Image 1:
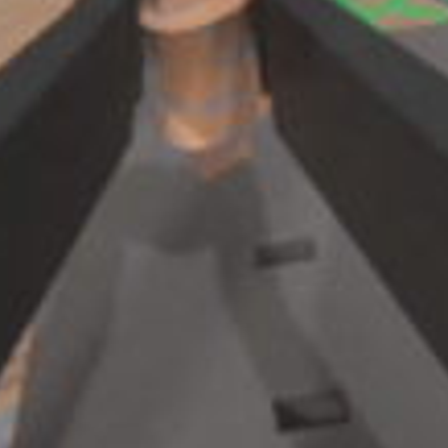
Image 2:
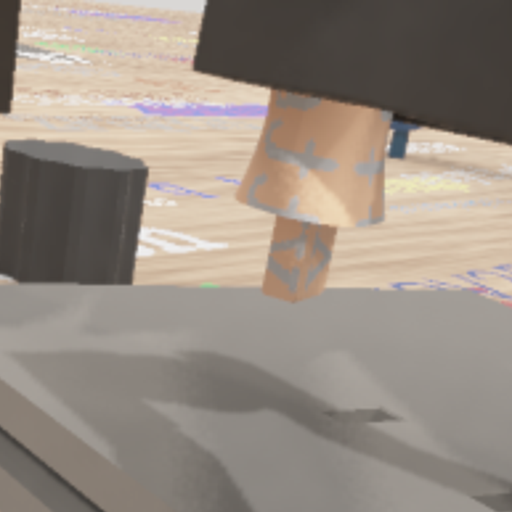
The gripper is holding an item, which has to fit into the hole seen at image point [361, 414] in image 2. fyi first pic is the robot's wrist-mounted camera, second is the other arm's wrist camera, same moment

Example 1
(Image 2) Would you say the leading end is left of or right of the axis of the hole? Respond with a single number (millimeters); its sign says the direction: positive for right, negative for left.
-10
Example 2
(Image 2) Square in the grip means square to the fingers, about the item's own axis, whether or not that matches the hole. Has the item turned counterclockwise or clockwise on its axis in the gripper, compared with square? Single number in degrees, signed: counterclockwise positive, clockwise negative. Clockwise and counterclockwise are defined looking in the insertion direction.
30.2
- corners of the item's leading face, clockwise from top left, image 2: [260, 294], [291, 284], [323, 293], [293, 303]
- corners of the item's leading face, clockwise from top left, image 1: [190, 167], [235, 142], [249, 155], [204, 181]
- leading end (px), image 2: [292, 293]
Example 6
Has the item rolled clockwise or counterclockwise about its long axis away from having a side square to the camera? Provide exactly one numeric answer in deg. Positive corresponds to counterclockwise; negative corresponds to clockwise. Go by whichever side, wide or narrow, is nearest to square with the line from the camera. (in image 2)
-21.4
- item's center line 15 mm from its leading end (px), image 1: [205, 71]
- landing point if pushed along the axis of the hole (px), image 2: [272, 396]
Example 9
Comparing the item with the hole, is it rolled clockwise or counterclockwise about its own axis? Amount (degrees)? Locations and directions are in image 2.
30.0° counterclockwise
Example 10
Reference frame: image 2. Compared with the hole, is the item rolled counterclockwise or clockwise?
counterclockwise
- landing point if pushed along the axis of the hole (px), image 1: [230, 226]
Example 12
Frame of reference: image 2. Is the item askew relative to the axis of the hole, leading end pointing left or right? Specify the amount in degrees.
0.6° left
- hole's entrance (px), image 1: [285, 250]
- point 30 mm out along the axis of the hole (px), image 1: [256, 65]
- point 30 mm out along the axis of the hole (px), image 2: [427, 122]
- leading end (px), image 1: [219, 161]
